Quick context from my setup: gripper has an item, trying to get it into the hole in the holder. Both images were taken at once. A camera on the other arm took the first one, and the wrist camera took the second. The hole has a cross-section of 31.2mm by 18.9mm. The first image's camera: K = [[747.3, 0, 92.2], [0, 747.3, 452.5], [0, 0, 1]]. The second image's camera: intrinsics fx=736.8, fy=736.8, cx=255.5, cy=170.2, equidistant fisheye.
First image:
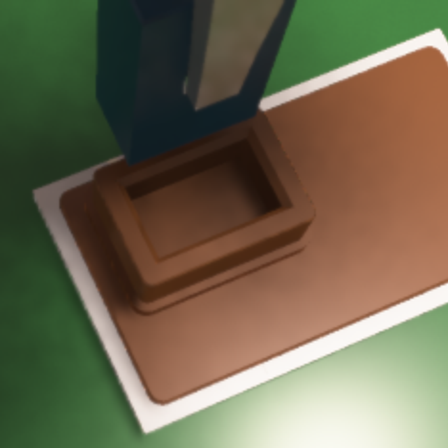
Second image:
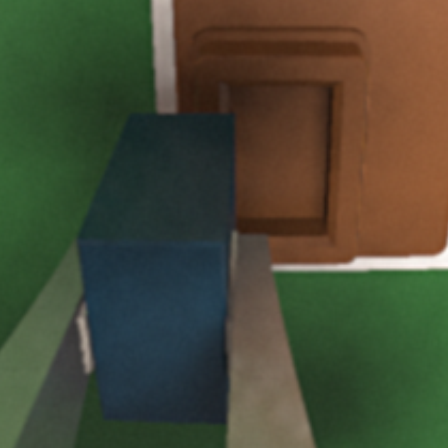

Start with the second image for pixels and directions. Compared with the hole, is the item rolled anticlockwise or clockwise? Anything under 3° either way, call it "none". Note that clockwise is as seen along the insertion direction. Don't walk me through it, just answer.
none
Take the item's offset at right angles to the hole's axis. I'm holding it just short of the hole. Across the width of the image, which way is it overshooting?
To the left.
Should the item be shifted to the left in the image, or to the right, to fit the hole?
It should be shifted to the right.
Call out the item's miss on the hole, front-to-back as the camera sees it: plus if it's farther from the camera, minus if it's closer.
+1.7 mm
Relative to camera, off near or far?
Far
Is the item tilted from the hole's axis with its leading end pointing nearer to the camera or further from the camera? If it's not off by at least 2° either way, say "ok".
ok
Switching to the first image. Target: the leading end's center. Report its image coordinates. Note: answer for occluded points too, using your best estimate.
(175, 108)
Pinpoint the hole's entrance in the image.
(204, 193)
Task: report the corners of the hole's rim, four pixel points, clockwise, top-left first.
(124, 183), (248, 133), (284, 203), (159, 255)
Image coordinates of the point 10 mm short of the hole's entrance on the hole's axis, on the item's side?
(212, 169)
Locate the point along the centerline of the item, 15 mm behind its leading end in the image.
(183, 61)
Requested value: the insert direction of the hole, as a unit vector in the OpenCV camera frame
[-0.02, 0.17, 0.98]
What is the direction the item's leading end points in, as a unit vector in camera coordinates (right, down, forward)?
[-0.01, 0.17, 0.98]
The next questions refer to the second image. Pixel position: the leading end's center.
(185, 191)
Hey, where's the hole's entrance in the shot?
(280, 168)
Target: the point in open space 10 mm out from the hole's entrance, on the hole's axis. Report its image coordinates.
(282, 192)
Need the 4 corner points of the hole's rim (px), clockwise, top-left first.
(228, 89), (334, 89), (327, 240), (231, 240)
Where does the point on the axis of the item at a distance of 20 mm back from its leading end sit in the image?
(174, 252)
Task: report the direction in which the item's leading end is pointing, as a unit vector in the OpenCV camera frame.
[0.00, -0.44, 0.90]
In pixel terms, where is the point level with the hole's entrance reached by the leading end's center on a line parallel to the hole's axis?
(189, 171)
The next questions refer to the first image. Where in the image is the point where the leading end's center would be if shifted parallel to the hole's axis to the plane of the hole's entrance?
(170, 131)
